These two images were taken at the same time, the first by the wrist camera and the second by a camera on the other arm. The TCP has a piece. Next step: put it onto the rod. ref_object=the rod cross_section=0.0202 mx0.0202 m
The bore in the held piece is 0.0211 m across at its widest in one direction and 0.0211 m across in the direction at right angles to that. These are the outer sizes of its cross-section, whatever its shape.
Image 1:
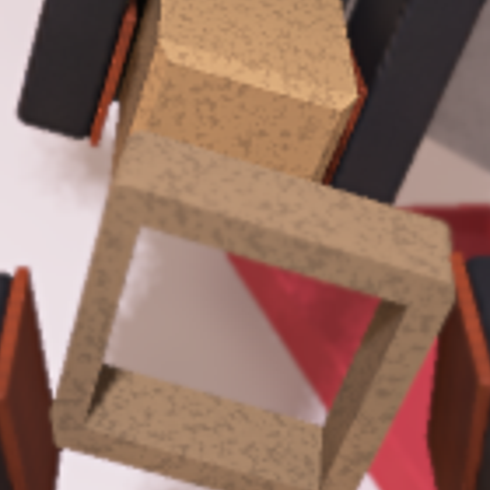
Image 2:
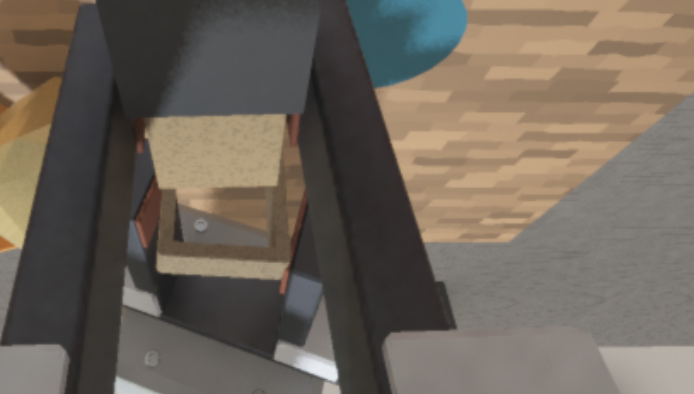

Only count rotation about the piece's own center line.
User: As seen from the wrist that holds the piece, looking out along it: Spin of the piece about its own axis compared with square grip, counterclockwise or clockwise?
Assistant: clockwise

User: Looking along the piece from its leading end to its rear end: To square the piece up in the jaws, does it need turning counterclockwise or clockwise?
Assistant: clockwise

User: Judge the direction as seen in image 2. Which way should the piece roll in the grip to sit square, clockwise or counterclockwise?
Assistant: clockwise

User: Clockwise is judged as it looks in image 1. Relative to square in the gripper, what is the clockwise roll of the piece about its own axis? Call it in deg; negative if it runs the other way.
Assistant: 17.9
